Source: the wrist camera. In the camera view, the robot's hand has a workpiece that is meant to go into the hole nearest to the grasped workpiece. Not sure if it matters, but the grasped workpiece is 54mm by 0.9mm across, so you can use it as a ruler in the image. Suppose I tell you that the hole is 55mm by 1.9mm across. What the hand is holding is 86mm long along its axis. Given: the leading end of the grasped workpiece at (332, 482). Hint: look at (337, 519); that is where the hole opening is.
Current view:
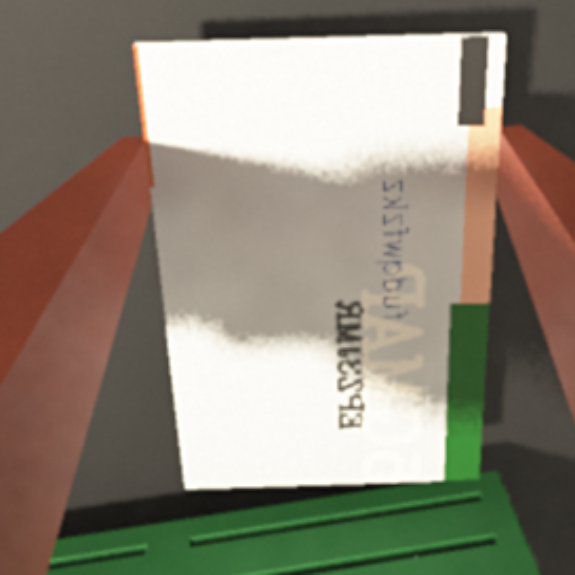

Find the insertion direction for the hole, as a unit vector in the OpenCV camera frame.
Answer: [0.09, 0.94, 0.32]
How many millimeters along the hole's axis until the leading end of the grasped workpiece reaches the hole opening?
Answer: 8.4 mm
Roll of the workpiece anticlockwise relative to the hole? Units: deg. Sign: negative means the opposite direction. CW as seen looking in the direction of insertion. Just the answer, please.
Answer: -6
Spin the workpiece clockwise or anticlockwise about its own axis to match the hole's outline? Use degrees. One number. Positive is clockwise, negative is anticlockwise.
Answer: -6
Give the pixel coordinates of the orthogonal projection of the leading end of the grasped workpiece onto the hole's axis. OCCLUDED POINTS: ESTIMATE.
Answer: (333, 483)
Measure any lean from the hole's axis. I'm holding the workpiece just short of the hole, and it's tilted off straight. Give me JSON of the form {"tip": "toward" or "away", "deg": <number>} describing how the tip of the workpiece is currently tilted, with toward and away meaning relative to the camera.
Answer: {"tip": "away", "deg": 4}
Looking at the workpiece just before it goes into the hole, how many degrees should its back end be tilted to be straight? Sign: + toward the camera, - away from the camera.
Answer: -4°
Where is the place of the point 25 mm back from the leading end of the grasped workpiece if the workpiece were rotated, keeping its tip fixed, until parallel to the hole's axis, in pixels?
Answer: (319, 368)
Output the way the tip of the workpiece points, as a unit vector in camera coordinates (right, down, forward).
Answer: [0.02, 0.92, 0.38]
